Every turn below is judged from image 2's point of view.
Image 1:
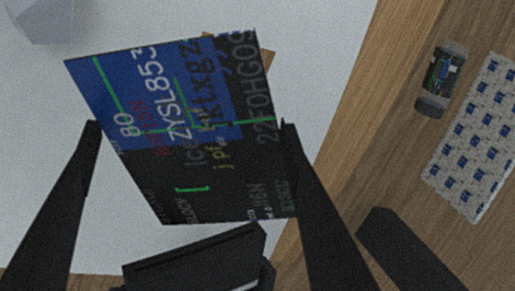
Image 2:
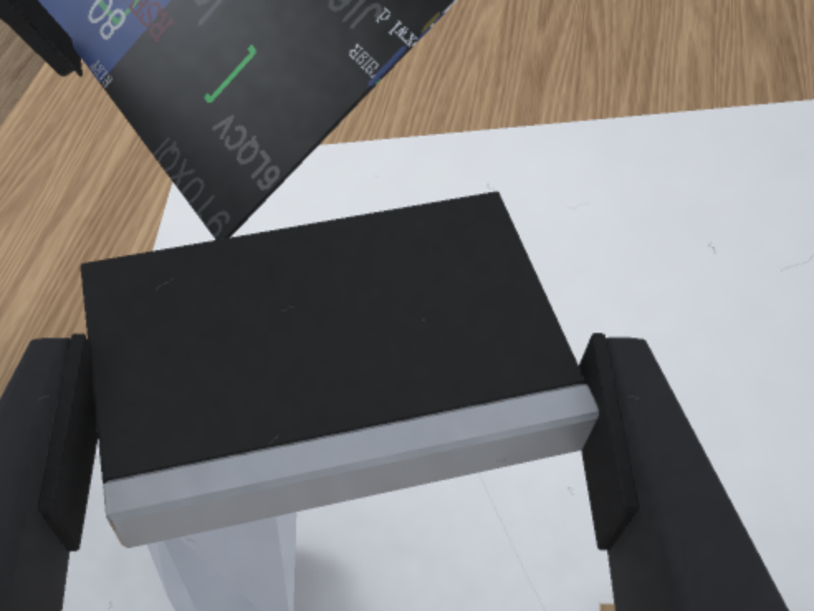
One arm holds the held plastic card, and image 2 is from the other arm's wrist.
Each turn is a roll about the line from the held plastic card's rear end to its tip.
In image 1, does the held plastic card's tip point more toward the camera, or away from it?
Away
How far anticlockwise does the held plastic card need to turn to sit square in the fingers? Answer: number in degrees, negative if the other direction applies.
-7
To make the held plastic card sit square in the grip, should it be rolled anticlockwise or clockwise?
Clockwise
